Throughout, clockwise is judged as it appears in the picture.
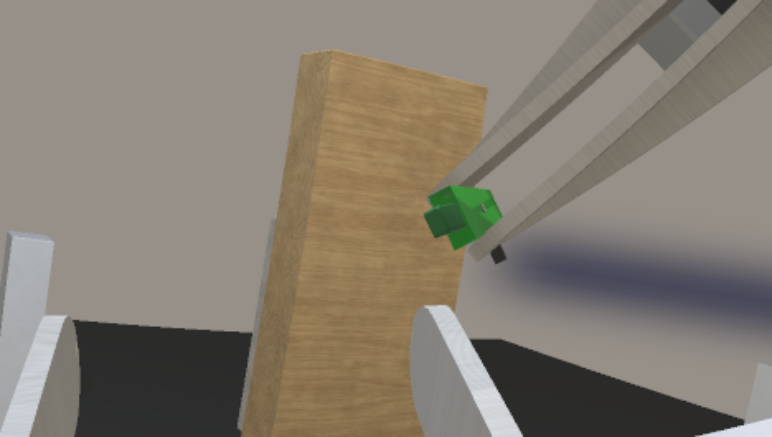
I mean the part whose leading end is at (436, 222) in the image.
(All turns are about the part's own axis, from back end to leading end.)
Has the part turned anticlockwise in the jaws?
no
